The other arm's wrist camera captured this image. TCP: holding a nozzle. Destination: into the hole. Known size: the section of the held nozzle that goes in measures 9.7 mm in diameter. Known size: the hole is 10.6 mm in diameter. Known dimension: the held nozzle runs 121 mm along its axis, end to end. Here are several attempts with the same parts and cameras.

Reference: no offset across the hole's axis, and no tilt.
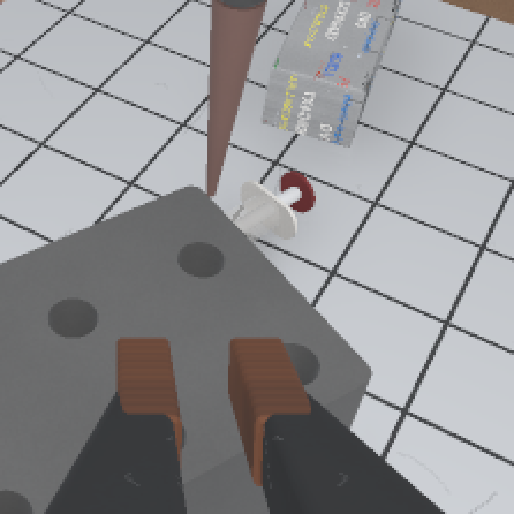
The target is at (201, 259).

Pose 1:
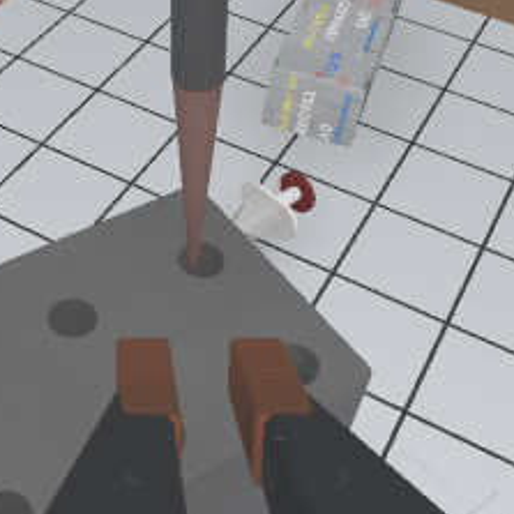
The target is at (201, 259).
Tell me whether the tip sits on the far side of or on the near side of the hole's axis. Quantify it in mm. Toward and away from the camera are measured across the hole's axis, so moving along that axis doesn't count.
1.9 mm to the near side

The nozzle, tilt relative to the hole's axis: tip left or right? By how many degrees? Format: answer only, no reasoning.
5 degrees right

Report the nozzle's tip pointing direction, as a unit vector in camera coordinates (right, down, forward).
[0.04, 0.75, 0.66]

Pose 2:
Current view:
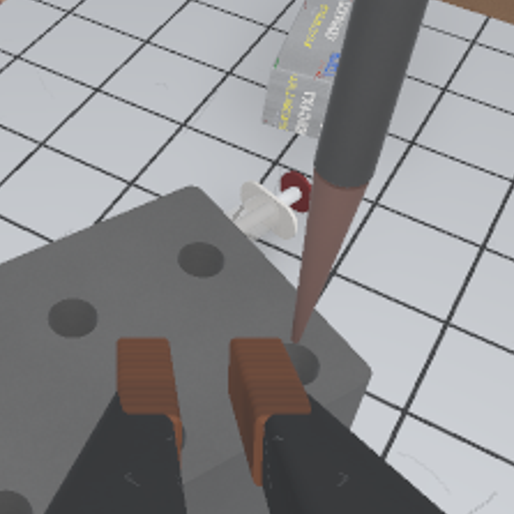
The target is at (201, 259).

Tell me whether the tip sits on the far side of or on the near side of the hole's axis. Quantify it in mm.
17.5 mm to the near side

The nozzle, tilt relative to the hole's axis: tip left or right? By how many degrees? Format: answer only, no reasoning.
0 degrees

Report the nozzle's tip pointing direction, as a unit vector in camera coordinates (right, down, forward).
[-0.03, 0.68, 0.74]

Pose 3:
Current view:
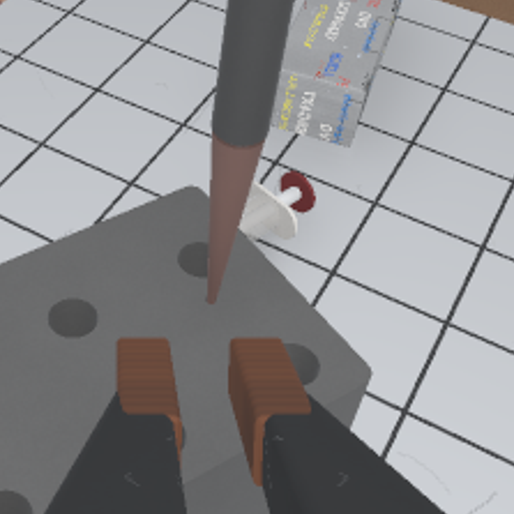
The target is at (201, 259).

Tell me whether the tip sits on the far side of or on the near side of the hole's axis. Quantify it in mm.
12.5 mm to the near side

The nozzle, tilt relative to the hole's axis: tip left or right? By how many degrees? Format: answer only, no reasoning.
0 degrees

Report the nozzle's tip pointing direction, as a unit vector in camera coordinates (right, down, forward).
[-0.03, 0.68, 0.74]

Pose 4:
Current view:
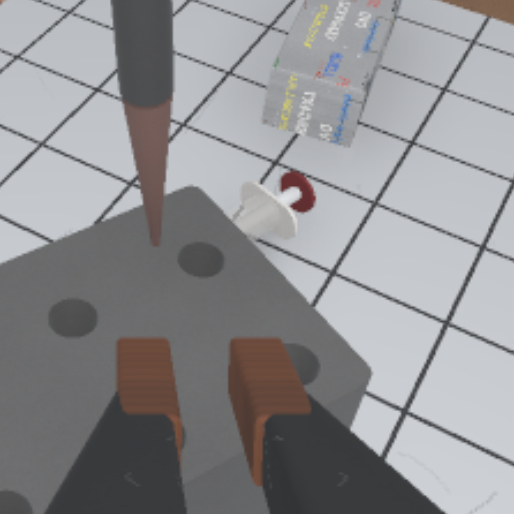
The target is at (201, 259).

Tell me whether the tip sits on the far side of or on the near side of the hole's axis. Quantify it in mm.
2.2 mm to the far side

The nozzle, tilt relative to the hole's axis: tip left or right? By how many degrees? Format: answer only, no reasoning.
5 degrees right

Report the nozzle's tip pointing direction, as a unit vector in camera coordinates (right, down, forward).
[0.07, 0.59, 0.80]

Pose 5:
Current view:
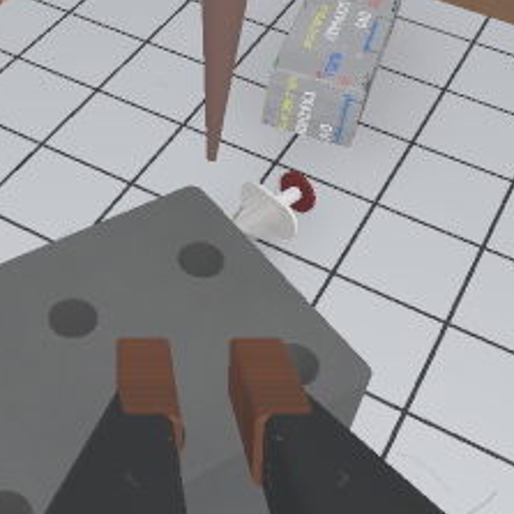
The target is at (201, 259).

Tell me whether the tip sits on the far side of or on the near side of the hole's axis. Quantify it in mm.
2.0 mm to the far side

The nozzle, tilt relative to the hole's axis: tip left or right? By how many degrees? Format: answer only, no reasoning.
3 degrees right

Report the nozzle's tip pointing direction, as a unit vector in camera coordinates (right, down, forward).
[0.02, 0.69, 0.73]

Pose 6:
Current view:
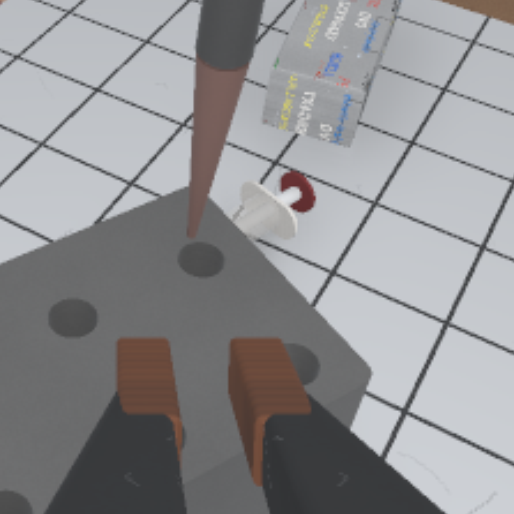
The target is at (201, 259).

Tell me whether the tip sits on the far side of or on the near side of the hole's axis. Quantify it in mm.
3.8 mm to the near side

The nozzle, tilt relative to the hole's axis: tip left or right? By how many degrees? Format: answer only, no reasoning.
2 degrees left

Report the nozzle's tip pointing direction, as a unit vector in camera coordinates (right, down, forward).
[-0.06, 0.66, 0.75]
